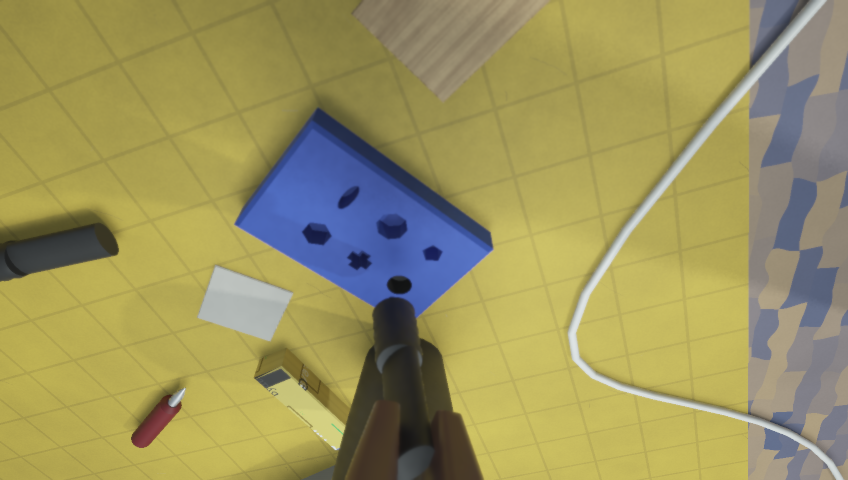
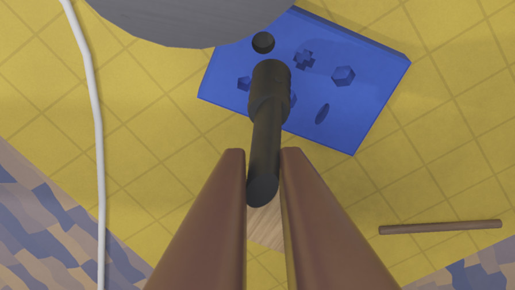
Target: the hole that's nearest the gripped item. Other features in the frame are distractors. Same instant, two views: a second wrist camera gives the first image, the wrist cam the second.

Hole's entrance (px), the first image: [399, 285]
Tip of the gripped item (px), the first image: [392, 300]
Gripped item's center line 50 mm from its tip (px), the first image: [405, 408]
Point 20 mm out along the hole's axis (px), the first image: [397, 323]
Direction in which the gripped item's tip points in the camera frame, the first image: [-0.12, -0.47, 0.87]
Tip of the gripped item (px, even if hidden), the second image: [272, 64]
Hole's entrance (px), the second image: [263, 42]
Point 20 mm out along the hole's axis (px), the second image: [264, 60]
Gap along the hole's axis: 14 mm
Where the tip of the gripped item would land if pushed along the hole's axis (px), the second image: [271, 52]
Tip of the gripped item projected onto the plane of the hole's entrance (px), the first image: [393, 275]
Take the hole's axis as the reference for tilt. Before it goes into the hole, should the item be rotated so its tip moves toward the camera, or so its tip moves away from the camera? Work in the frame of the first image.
It should be rotated so its tip moves toward the camera.
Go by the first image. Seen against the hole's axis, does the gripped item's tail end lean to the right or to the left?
Right
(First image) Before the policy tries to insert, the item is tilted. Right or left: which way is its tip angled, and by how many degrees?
Left, 6.5 degrees
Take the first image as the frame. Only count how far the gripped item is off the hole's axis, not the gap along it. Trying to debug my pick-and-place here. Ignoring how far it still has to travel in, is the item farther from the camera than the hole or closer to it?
Closer
